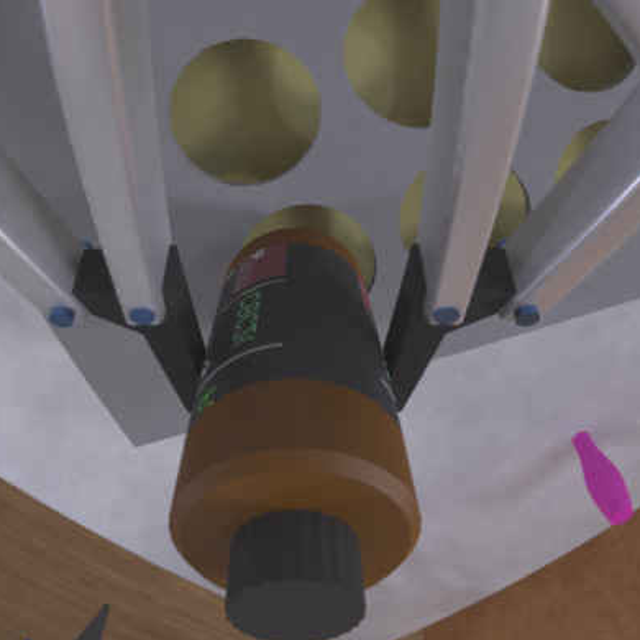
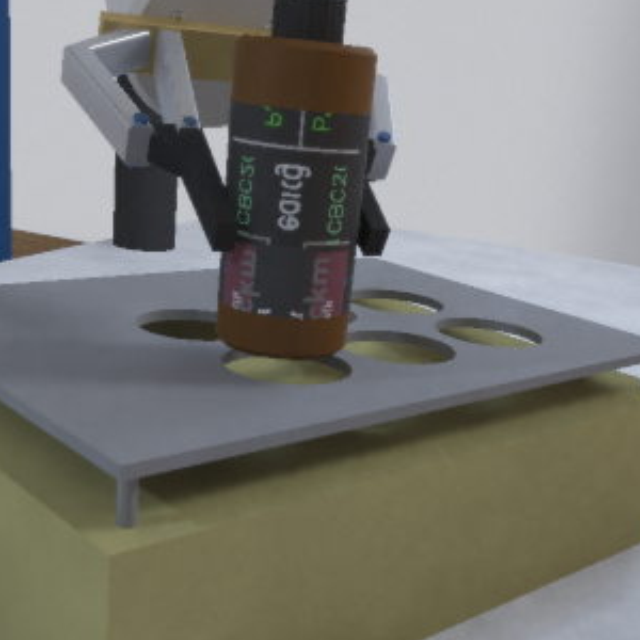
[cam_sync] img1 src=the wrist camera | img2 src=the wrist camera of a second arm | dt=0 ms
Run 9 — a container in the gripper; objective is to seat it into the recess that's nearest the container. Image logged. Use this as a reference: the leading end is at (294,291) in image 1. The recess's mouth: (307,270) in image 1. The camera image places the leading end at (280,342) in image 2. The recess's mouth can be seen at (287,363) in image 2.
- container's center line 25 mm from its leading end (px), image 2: (287,263)
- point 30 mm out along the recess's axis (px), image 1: (310,319)
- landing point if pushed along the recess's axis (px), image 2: (278,366)
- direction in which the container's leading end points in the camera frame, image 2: [-0.10, 0.93, 0.34]
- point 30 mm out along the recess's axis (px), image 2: (295,270)
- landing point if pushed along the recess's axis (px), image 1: (294,279)

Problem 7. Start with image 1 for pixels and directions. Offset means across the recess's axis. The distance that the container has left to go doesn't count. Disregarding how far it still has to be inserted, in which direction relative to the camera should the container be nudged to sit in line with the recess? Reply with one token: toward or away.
toward
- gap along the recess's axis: 7.9 mm

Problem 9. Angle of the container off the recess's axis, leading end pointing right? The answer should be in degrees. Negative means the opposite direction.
0

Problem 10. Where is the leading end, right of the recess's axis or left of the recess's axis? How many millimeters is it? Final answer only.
4.1 mm left

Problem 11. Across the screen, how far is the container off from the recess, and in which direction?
4.1 mm to the left
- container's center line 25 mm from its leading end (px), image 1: (294,335)
